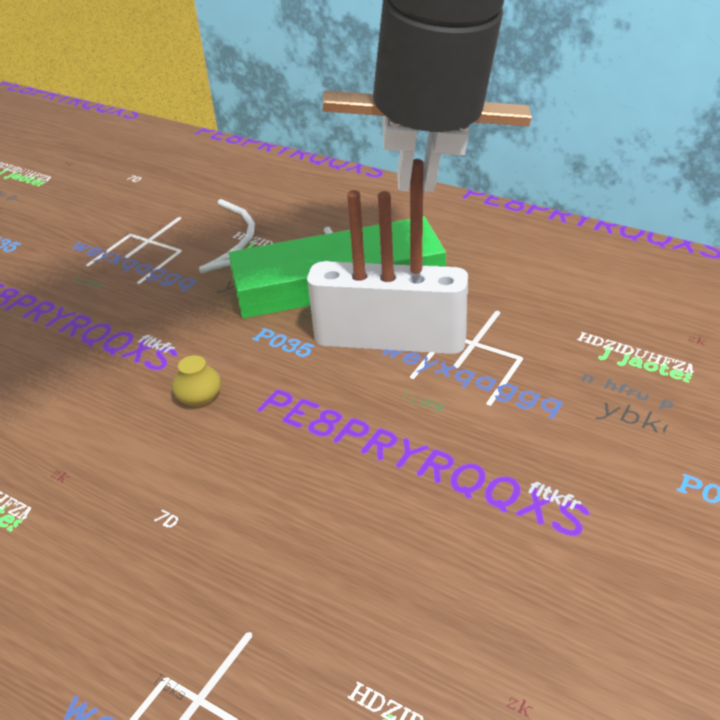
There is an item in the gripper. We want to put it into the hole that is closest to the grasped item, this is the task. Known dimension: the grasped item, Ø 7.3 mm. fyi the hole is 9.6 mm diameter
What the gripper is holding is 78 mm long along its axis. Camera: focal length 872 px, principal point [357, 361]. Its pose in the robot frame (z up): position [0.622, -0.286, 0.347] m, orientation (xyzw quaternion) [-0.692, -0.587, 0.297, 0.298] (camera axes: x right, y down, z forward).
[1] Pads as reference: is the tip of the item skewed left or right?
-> Right
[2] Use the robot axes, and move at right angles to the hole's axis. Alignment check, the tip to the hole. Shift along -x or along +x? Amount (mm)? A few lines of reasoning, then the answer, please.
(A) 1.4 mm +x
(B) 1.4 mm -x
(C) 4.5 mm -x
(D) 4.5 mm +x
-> Move right ≈ 0.2 mm, along [0.17, 0.98, 0.00]
Move farther from the camera ≈ -4.6 mm, along [-0.98, 0.17, 0.00]
x: 0.2 × 0.17 + -4.6 × -0.98 = 4.5 mm
Final answer: D
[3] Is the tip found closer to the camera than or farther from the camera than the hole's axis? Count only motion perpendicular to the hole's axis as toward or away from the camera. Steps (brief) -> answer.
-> Tip at [416, 270], hole at [416, 278]
Gap along the axis ≈ 2.6 mm
Pushed straight in, it lands at [416, 274]
Its miss has a component of 4.4 px farther from the camera
Scale that way ≈ 0.96 px/mm
Offset = 4.4 / 0.96 = 4.6 mm
Final answer: Farther
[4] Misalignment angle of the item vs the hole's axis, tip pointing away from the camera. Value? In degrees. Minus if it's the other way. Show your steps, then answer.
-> If it were straight, the item would be seen about 56° from end-on
It's seen about 48° from end-on
Its back end leans 56 - 48 = 8° closer to the camera, so its tip points farther from the camera
Final answer: 8
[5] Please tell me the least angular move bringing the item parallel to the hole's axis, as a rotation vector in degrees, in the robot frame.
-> [0, -8, 0]
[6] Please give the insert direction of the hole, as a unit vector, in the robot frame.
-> [0.00, 0.00, -1.00]
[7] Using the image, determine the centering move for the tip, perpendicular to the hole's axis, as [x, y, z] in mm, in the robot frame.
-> [4.6, -0.6, 0.0]
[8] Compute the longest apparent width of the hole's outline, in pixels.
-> 16 px
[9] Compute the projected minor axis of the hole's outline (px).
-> 9 px
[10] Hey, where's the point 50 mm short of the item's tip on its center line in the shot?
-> [416, 203]
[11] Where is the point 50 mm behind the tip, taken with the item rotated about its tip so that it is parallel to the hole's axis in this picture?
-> [414, 196]
